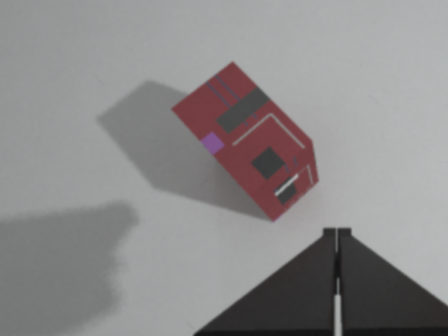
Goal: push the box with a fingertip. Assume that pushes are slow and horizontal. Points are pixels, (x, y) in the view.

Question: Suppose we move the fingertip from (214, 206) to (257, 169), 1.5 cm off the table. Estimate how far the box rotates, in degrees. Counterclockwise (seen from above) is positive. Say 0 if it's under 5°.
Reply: 0
